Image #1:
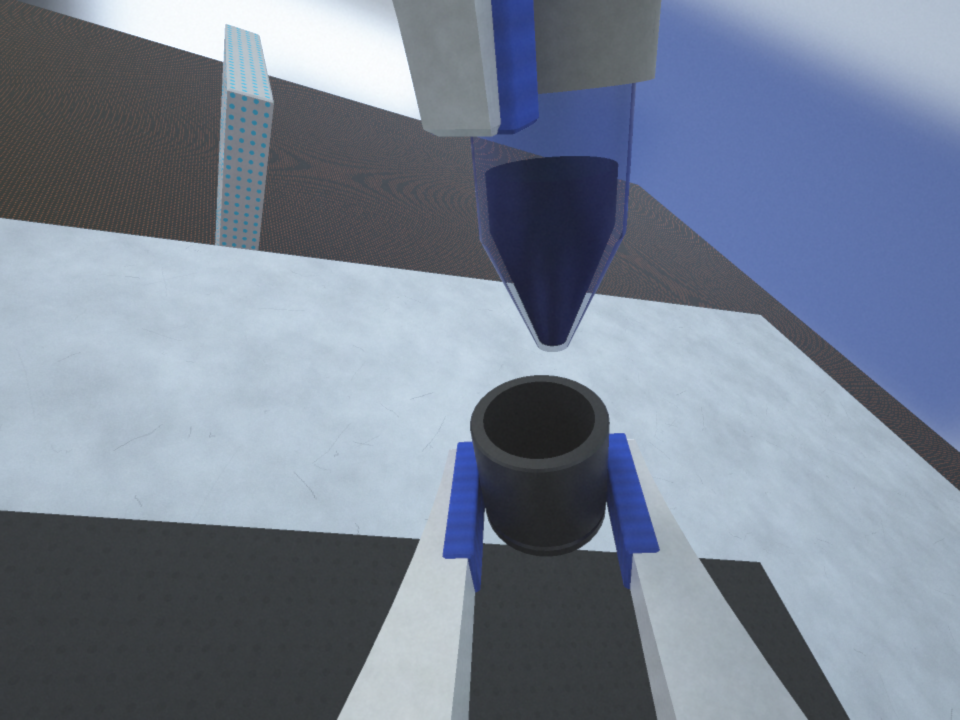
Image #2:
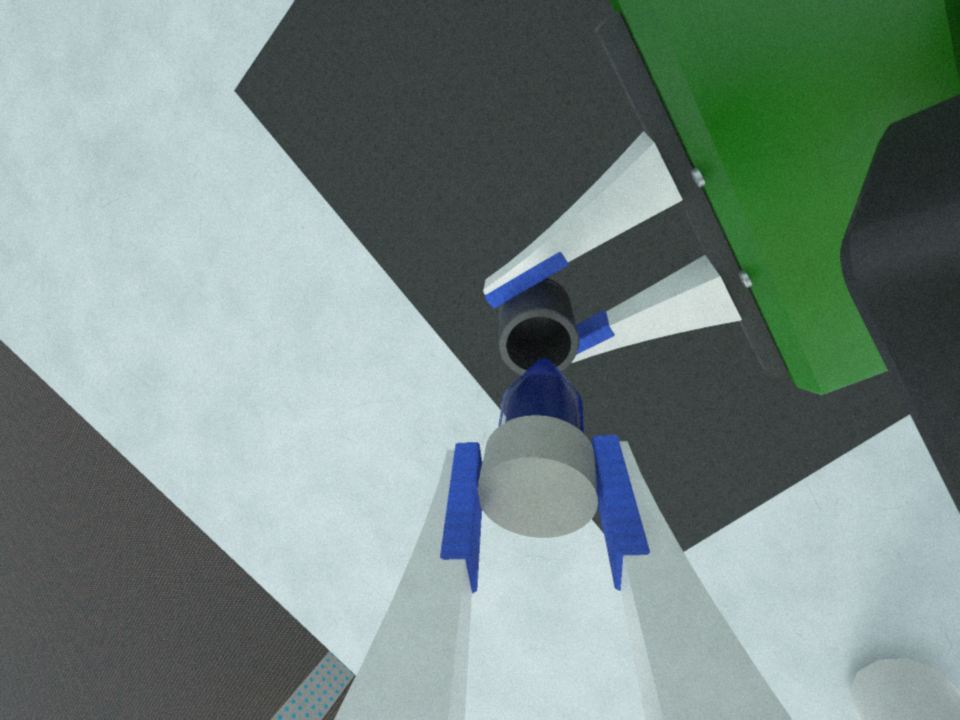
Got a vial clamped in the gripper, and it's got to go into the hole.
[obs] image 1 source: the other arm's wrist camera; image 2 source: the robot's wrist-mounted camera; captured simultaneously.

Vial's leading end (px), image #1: (552, 344)
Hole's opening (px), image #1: (538, 416)
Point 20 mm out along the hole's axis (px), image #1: (531, 322)
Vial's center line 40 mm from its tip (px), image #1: (548, 26)
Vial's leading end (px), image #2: (544, 365)
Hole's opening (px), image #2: (538, 345)
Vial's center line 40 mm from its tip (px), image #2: (537, 478)
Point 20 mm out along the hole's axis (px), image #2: (542, 383)
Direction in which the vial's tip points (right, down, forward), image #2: [0.14, -0.56, 0.82]
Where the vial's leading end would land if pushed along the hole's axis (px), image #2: (540, 333)
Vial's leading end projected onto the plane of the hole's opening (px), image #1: (556, 426)
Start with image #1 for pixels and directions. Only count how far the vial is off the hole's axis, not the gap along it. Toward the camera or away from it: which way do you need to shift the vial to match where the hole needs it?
Away
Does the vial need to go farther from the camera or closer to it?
Farther from the camera, by 3 mm.
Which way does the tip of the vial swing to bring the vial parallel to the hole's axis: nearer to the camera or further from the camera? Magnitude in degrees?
Further, 5°
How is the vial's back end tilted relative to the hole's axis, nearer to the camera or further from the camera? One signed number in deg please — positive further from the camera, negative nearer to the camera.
5
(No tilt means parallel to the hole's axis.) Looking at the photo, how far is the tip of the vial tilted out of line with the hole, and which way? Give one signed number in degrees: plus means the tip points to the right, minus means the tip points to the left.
-2°
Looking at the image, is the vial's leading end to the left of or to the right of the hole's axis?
Right
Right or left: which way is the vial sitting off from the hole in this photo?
right
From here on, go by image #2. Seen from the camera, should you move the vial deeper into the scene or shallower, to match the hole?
Deeper
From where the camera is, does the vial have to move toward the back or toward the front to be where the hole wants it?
back
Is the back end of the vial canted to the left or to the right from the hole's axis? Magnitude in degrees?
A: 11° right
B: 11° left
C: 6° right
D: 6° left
D
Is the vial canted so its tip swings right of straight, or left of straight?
Right
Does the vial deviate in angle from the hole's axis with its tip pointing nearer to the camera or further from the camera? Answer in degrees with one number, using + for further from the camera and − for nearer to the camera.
-1
